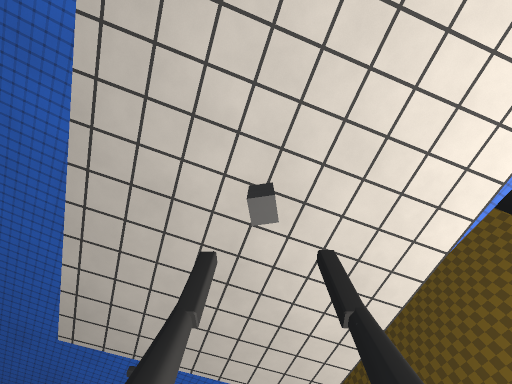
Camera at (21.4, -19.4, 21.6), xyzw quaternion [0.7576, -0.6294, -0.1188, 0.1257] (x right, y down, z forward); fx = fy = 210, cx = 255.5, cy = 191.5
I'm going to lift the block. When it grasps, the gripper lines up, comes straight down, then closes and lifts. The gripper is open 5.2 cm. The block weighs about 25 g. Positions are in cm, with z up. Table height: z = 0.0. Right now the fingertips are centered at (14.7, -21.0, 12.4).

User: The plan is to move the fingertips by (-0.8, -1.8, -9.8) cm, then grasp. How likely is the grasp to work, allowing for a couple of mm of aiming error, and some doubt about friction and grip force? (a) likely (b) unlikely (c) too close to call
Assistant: b

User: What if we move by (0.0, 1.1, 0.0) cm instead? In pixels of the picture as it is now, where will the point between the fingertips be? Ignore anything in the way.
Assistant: (246, 253)

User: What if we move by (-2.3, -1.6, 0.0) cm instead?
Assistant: (287, 295)
